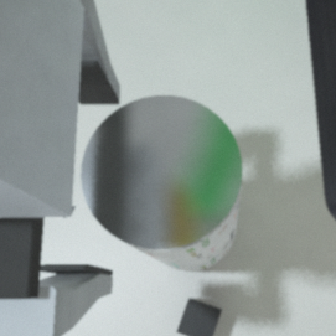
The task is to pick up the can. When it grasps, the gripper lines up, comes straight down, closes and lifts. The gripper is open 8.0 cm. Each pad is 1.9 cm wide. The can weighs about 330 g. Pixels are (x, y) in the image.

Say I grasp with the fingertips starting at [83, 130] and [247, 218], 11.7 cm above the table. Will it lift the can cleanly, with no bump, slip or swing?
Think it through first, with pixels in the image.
Way in: clear.
The fingers overlap it by 0.5 cm from their tips.
Width at the pads: 6.5 cm
Once gripped, the pads press on it head-on.
Weight: about 330 g
Center of mass: [180, 205], 0.1 cm horizontally from the middle of where it's gripped
The pads can hold that.
Answer: Yes.
